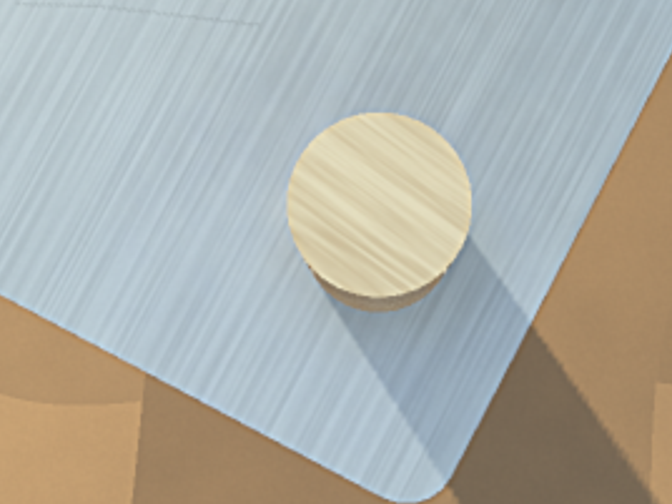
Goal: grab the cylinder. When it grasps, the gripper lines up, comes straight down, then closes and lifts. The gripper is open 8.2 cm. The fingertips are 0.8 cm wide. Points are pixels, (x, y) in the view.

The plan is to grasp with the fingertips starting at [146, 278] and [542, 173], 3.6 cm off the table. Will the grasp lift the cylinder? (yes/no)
yes
